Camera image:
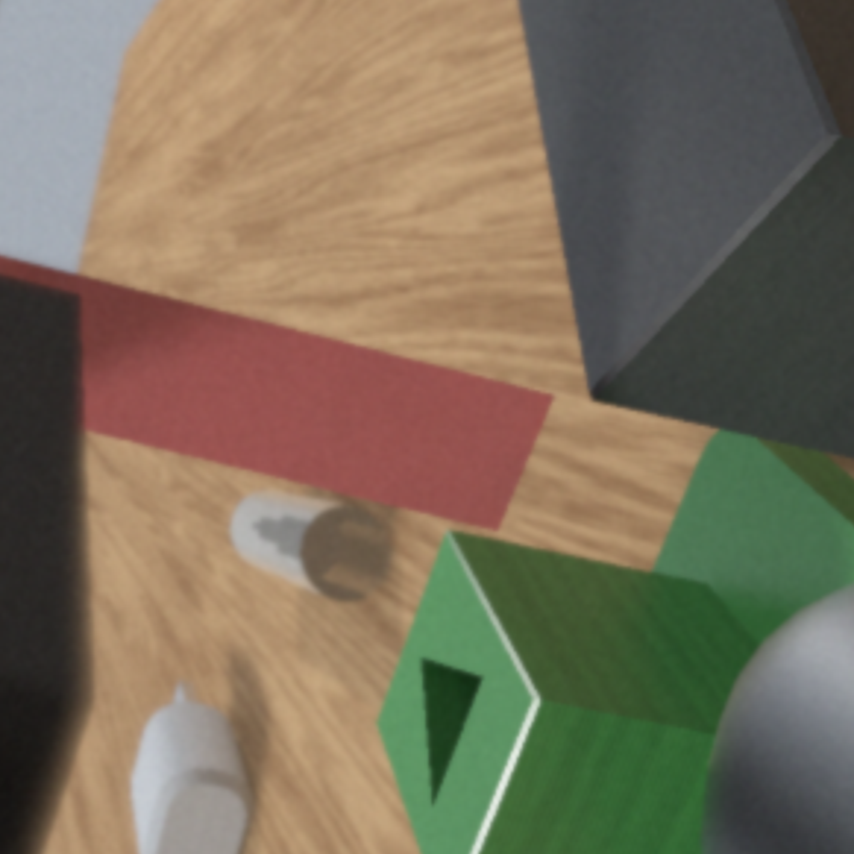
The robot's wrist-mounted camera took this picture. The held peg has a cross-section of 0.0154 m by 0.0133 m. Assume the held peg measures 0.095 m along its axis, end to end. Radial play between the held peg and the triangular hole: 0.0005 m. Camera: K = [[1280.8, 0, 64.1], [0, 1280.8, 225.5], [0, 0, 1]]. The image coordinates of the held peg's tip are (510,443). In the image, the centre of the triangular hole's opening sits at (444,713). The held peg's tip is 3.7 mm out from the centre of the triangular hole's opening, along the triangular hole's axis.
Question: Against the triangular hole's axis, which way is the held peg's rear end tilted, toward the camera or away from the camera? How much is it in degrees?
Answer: 1° toward
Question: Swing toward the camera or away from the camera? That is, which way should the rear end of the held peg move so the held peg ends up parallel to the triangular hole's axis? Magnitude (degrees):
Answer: 1° away
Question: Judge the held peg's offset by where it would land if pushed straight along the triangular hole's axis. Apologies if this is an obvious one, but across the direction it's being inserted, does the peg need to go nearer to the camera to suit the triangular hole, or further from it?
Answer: further
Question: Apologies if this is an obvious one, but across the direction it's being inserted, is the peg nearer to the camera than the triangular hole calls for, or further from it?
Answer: nearer
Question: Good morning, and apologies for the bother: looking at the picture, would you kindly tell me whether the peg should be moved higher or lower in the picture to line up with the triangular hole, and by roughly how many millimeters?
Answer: Lower, by 28.4 mm
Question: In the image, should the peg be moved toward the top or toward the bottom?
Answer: Bottom
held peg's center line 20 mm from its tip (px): (322,396)
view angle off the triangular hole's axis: 67°
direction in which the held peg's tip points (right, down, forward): [0.97, 0.25, 0.08]
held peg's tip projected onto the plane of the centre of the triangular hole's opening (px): (545,451)
